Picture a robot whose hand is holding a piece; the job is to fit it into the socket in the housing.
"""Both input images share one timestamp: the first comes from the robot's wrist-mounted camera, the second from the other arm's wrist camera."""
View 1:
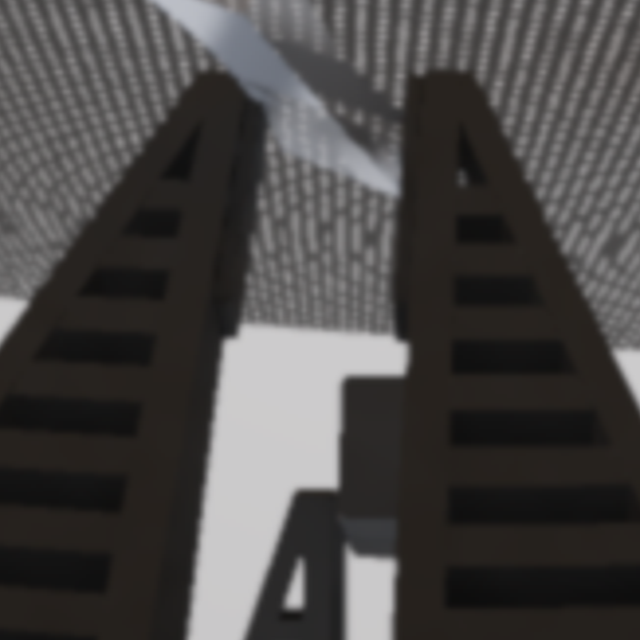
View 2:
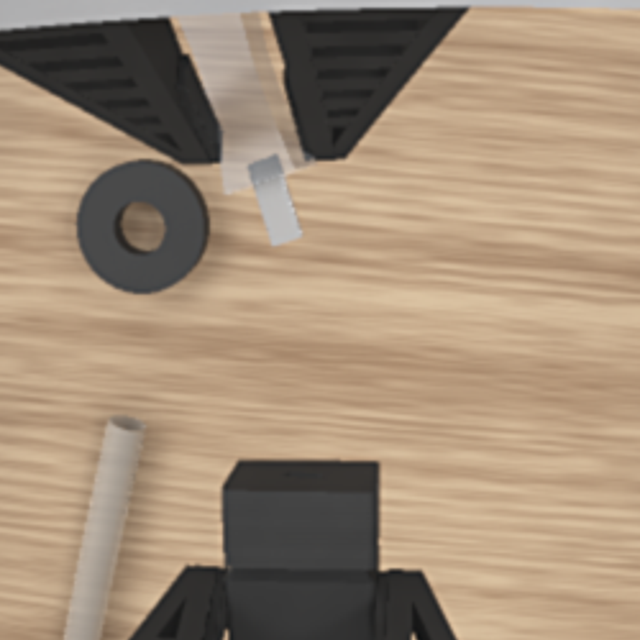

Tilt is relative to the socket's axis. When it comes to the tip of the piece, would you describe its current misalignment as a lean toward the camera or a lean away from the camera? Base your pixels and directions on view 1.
Toward
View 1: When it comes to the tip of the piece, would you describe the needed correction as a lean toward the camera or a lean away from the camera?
Away
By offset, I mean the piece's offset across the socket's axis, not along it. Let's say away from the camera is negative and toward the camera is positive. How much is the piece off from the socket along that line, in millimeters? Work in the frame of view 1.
-17 mm
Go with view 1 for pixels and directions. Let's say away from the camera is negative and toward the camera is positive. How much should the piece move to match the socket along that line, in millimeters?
+17 mm
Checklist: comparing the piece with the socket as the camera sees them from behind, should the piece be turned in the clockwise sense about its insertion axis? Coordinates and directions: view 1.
No
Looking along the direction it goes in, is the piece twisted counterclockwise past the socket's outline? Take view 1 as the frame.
No.
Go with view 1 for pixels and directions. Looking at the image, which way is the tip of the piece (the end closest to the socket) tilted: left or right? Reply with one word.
right
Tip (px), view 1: [392, 184]
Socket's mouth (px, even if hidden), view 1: [432, 446]
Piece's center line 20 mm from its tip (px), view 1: [306, 86]
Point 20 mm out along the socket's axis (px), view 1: [428, 393]
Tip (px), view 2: [289, 241]
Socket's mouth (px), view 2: [303, 474]
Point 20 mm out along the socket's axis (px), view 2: [301, 317]
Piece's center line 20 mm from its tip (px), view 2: [246, 103]
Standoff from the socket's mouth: 28 mm
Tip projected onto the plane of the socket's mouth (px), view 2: [291, 443]
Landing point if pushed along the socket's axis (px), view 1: [402, 290]
